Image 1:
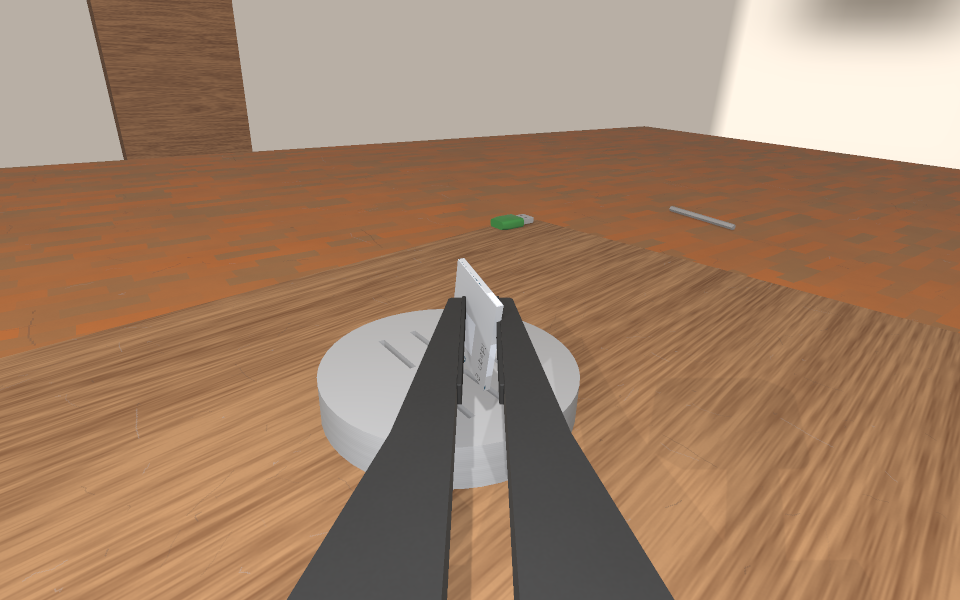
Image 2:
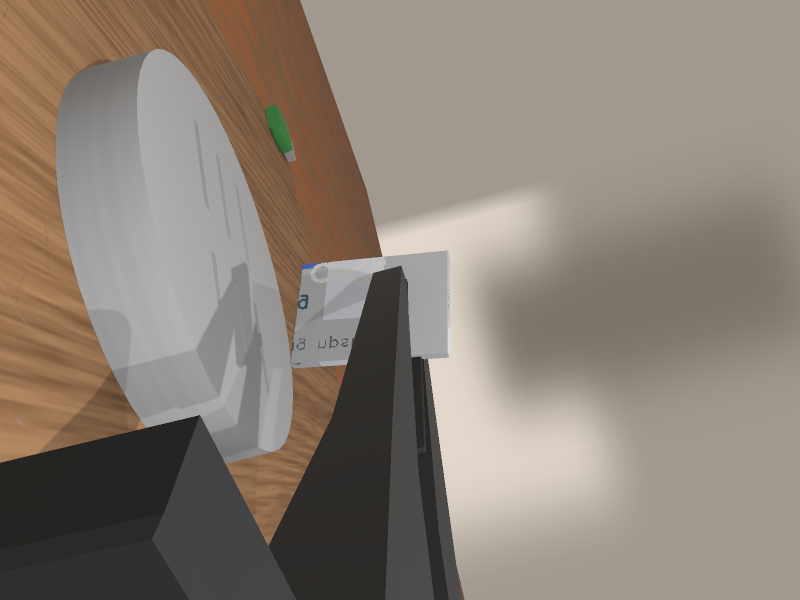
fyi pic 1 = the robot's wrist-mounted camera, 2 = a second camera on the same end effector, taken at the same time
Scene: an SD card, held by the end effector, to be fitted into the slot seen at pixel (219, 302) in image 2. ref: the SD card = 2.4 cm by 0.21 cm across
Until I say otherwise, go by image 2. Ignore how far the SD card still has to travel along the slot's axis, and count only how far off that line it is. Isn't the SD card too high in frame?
No

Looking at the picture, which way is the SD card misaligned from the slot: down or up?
Down

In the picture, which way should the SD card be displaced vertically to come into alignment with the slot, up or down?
Up

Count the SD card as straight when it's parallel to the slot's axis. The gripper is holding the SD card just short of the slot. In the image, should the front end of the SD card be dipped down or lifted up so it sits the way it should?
down

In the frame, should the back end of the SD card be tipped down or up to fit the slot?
up

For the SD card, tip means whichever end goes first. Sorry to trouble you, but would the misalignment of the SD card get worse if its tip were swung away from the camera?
Yes

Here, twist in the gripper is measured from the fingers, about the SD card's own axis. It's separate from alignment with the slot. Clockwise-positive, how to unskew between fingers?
+27°

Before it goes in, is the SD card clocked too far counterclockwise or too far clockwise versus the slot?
clockwise
